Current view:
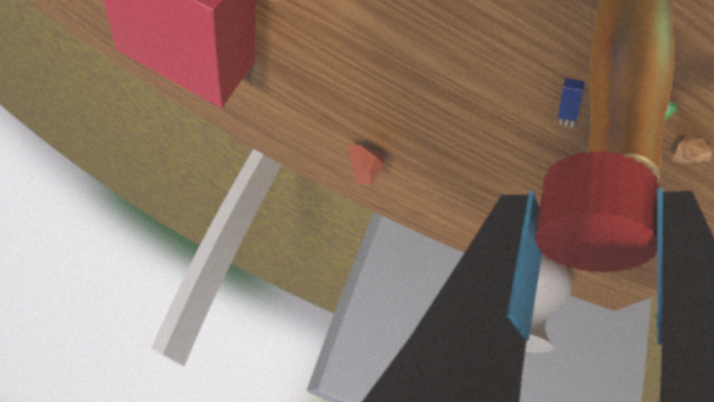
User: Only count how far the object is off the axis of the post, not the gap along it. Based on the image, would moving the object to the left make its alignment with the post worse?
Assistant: Yes
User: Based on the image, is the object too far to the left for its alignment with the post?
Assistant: Yes
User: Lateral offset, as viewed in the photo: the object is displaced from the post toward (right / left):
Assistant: Left
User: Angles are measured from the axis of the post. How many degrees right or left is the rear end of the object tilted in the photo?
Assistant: 3° right.
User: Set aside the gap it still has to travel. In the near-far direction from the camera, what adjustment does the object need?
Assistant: Move it farther from the camera.
